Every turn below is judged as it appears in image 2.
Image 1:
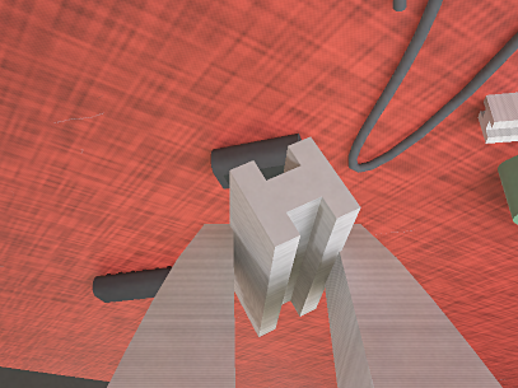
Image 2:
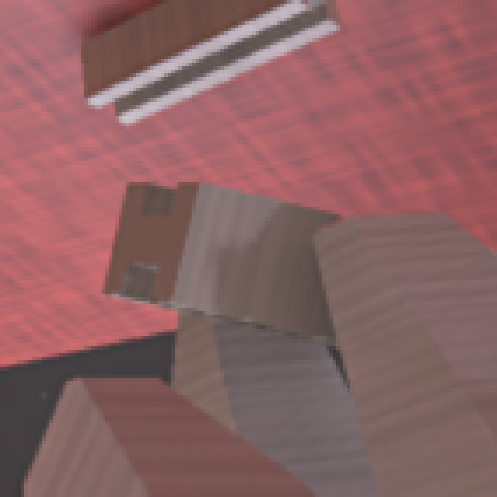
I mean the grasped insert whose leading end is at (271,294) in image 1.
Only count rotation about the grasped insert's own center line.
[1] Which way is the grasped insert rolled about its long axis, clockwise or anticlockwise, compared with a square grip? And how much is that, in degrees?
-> Clockwise, 26 degrees

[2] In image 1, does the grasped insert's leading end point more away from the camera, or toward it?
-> Away
